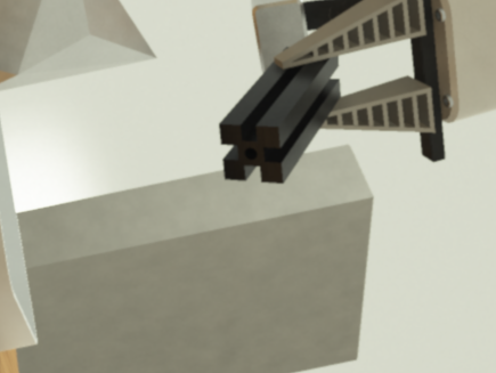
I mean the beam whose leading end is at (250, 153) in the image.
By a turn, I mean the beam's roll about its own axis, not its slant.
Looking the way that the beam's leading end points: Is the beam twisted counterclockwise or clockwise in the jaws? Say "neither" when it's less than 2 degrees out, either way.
Counterclockwise
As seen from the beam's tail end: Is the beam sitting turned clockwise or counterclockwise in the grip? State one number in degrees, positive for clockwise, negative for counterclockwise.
-2.9
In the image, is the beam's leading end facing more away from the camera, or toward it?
Toward
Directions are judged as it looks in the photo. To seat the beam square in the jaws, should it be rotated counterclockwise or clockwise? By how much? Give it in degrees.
2.9 degrees counterclockwise
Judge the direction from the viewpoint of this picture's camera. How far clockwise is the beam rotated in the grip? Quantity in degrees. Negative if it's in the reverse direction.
2.9
